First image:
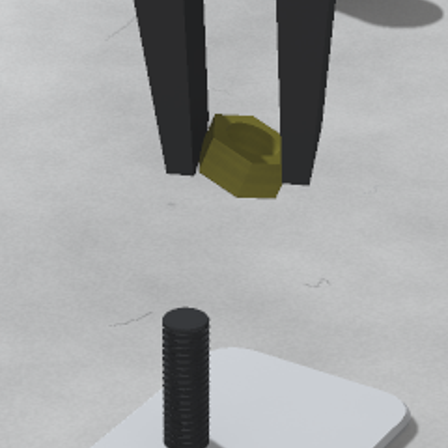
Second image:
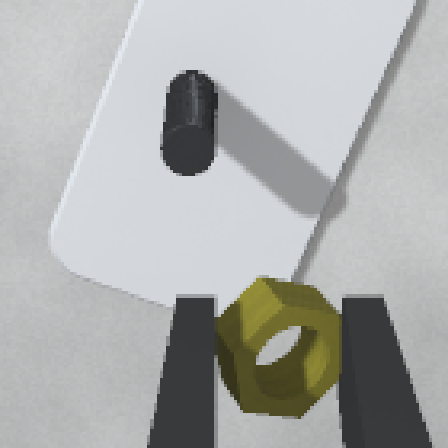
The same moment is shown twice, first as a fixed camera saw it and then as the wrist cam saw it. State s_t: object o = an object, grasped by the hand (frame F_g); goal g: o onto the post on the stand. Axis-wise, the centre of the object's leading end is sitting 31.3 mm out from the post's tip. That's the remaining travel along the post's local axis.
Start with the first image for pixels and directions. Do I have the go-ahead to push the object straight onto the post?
Not yet. Tilt the object's back end 21 degrees to the left and 5 degrees away from the viewer, pivoting on its leading end. Move the object 0.82 cm to the left and 1.02 cm away from the viewer. Then slide it straight on.
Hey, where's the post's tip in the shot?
(185,318)
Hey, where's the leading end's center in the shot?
(237,174)
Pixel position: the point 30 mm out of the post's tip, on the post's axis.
(185,153)
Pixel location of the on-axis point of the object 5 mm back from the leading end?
(248,148)
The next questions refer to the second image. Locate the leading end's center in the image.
(266,330)
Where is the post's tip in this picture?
(188,151)
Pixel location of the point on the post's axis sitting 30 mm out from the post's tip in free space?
(181,255)
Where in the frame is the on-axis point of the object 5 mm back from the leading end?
(285,354)
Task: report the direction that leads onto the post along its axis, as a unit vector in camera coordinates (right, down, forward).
[0.00, -0.25, 0.97]
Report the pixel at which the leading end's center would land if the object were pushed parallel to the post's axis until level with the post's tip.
(258,208)
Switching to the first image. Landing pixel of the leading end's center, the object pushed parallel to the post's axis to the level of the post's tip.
(236,350)
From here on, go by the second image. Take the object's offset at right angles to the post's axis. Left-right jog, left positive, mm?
9.7 mm
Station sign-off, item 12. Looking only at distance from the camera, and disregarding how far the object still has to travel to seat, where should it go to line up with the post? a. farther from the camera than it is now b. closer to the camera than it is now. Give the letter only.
b
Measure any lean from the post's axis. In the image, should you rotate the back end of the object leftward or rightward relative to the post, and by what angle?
Leftward, 21°
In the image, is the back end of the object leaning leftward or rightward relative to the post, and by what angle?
Rightward, 21°
